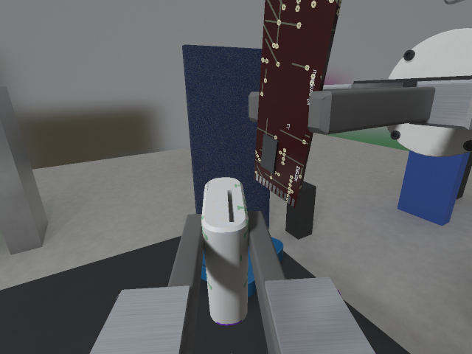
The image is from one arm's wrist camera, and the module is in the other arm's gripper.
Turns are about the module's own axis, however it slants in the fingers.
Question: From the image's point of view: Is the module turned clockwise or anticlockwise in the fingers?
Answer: Anticlockwise

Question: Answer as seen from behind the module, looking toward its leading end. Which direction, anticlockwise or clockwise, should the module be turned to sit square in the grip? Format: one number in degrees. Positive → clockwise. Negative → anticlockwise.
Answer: 10

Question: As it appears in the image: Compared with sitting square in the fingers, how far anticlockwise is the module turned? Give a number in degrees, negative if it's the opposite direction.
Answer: 10

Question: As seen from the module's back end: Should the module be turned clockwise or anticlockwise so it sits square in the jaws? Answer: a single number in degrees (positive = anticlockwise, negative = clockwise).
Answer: -10
